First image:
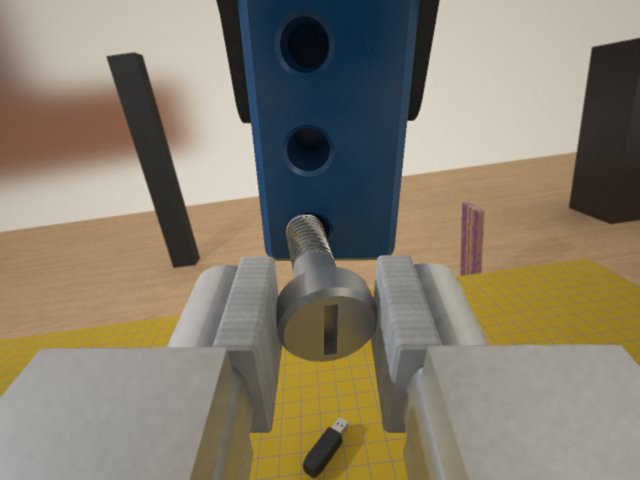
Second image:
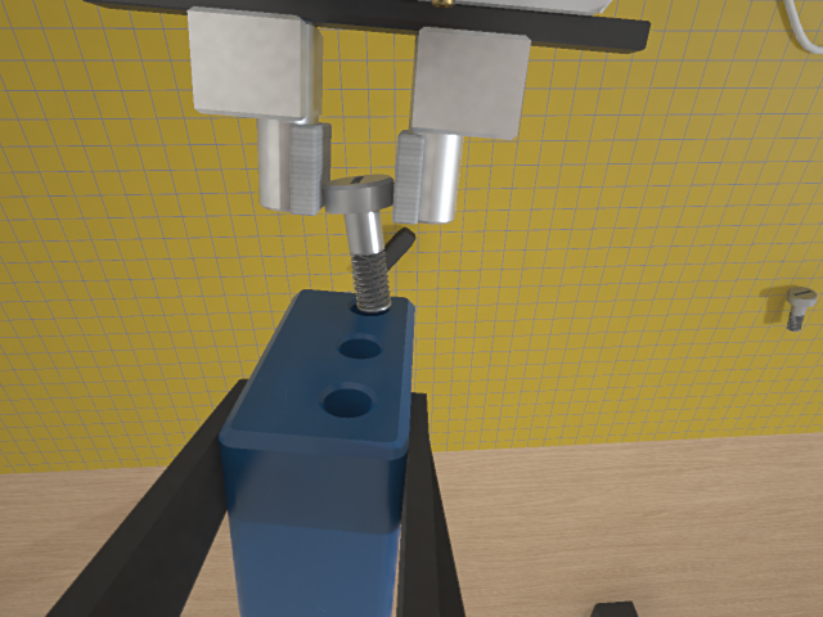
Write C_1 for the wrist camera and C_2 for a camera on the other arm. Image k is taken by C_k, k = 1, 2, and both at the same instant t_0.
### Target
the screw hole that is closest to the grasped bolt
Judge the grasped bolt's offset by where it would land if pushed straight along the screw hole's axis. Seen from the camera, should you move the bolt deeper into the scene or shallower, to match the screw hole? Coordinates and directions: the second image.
Deeper
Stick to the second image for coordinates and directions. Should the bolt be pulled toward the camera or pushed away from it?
pushed
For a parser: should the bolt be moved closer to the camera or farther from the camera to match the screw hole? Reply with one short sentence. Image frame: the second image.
It should be moved farther from the camera.
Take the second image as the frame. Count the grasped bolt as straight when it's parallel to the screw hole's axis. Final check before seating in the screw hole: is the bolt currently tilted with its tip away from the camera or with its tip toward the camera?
It is tilted with its tip 5° toward the camera.
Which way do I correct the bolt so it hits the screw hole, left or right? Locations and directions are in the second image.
left
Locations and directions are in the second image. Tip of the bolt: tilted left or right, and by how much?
Right by 10°
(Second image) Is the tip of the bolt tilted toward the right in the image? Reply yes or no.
yes
